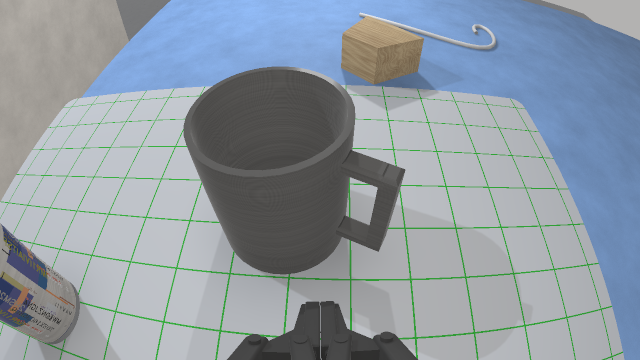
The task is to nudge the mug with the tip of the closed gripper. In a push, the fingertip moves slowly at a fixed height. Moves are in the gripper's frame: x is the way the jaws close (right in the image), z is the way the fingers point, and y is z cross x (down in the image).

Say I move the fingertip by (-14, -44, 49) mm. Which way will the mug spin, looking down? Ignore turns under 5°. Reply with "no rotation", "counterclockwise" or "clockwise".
no rotation

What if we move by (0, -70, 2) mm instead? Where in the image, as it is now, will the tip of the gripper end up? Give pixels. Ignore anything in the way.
(317, 152)

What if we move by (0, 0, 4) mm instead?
(320, 318)

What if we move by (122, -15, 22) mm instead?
(542, 252)
